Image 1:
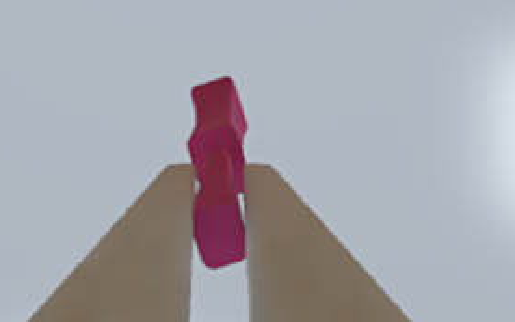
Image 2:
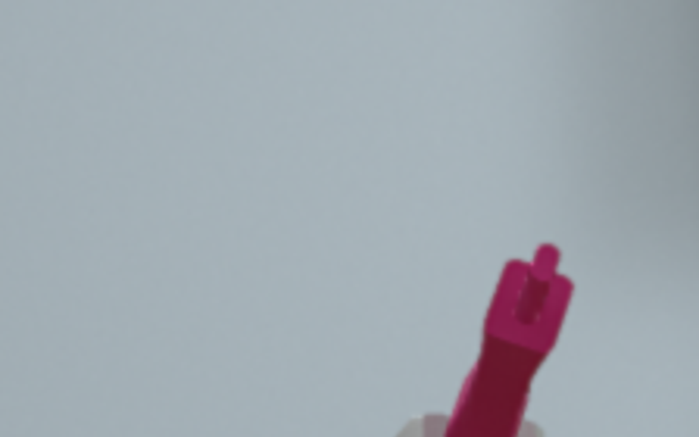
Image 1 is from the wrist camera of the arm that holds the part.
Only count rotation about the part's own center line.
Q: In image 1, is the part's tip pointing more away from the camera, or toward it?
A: away

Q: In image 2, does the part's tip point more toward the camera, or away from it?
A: toward

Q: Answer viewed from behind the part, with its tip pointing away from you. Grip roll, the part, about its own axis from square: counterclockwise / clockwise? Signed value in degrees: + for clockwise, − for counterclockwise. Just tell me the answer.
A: -17
